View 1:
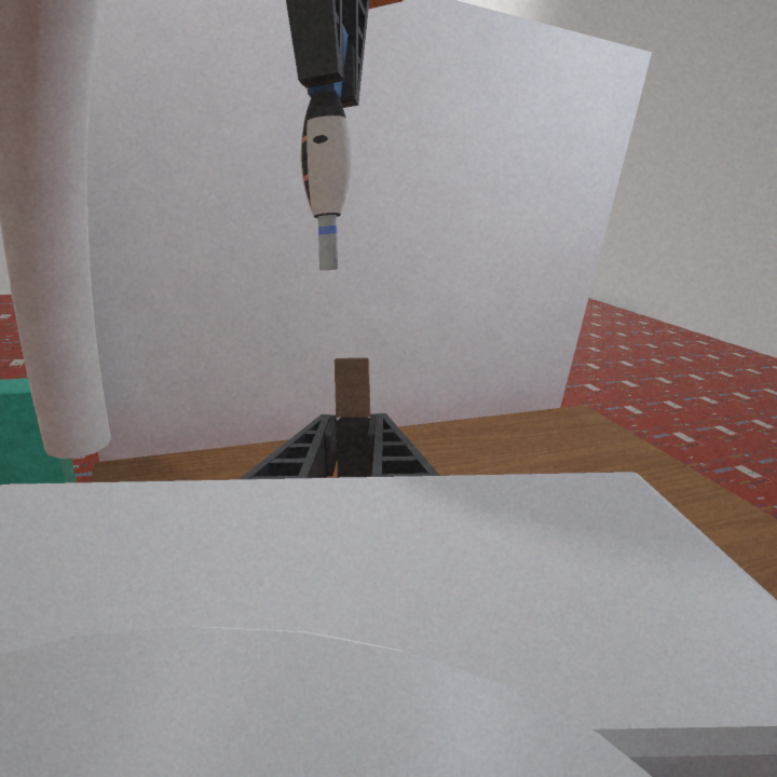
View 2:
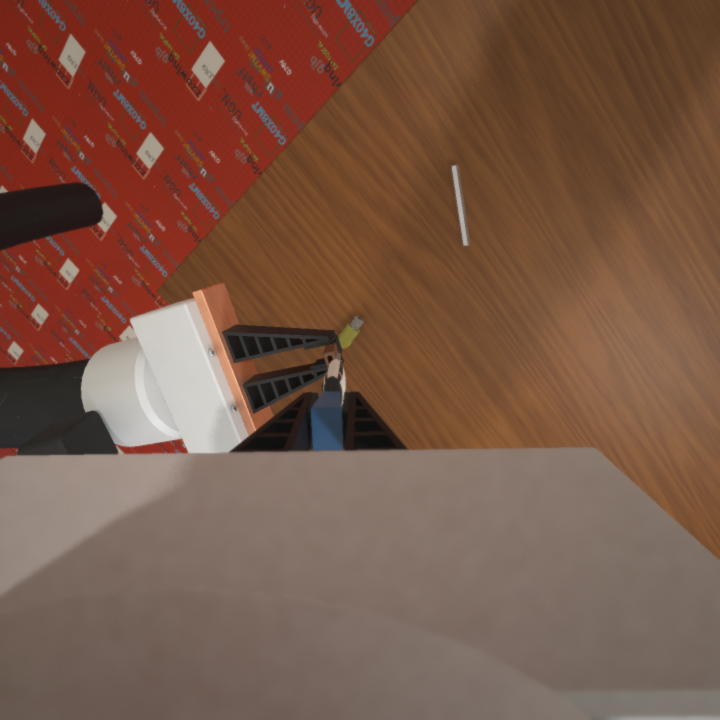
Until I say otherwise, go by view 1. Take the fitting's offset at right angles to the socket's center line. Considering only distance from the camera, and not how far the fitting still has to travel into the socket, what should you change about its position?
Move it closer to the camera

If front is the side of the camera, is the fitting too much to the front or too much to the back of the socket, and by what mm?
Too much to the back, 8.4 mm.

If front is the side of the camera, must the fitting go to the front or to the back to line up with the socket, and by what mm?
To the front, 8.4 mm.

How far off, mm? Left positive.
6.1 mm
